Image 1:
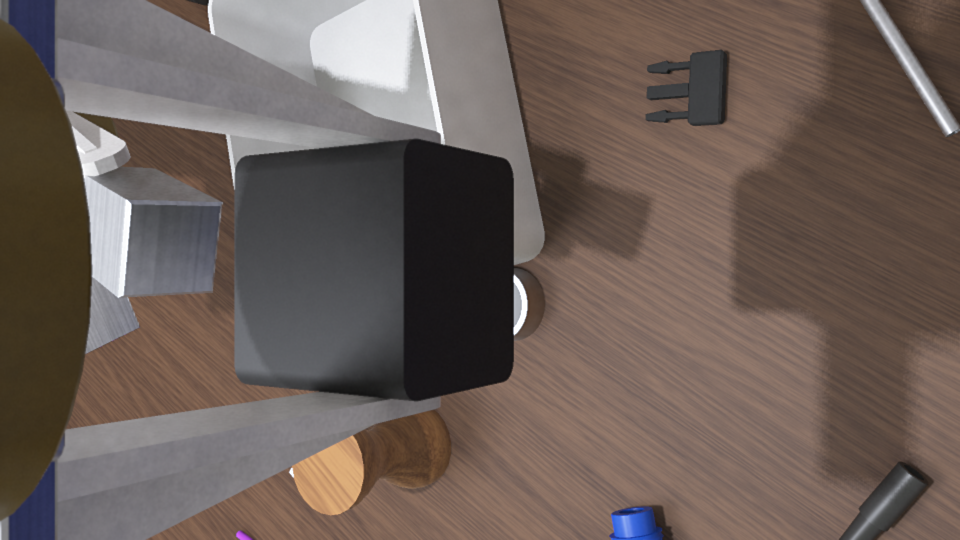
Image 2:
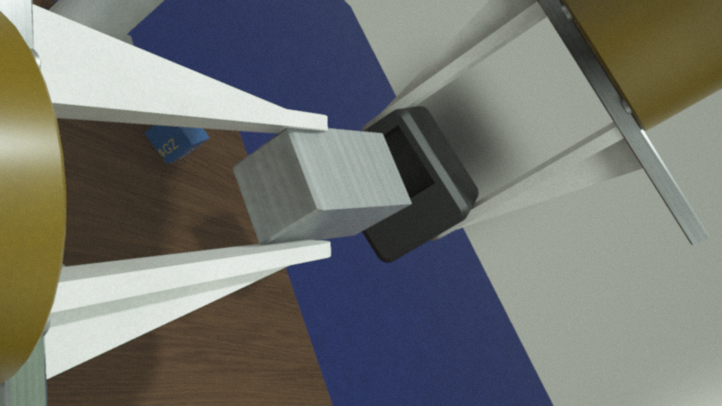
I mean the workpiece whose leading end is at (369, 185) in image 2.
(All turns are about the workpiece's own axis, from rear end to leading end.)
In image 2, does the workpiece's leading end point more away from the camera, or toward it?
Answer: away
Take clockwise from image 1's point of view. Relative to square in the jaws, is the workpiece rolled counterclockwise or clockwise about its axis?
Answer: clockwise
